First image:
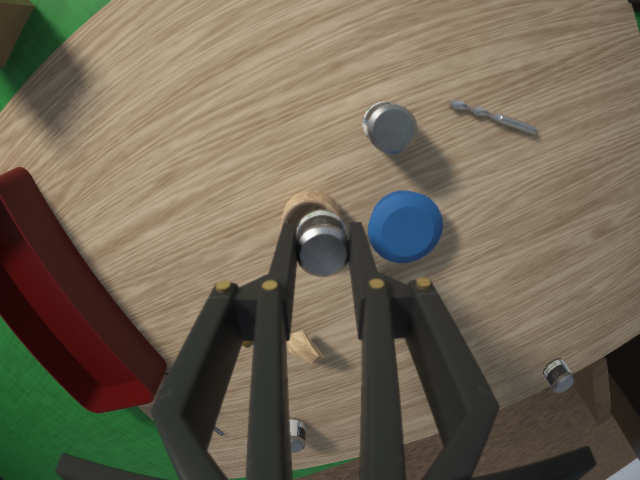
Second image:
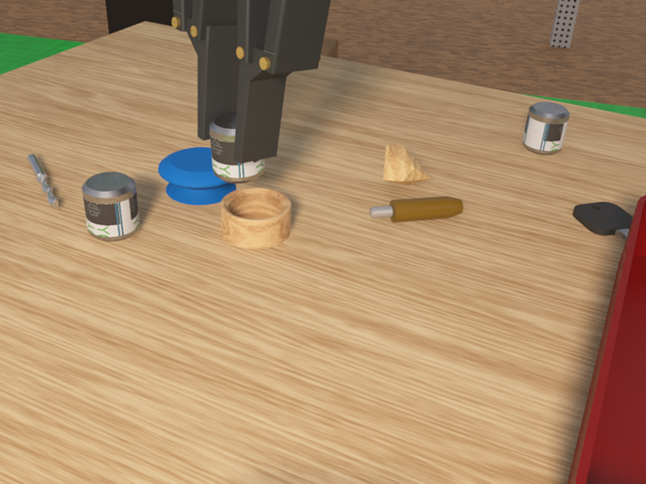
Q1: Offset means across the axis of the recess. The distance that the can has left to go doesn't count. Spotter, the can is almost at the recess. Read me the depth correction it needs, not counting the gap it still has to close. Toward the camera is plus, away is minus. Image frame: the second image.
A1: +1 mm

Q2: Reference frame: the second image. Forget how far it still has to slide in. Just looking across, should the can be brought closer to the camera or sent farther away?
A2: closer

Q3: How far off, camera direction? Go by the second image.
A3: 1 mm too far from the camera.

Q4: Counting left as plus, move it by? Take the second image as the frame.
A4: -7 mm

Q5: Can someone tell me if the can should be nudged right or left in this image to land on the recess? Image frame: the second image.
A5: It should be nudged right.

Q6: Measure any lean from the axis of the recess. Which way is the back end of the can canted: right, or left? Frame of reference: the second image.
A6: It's canted left.
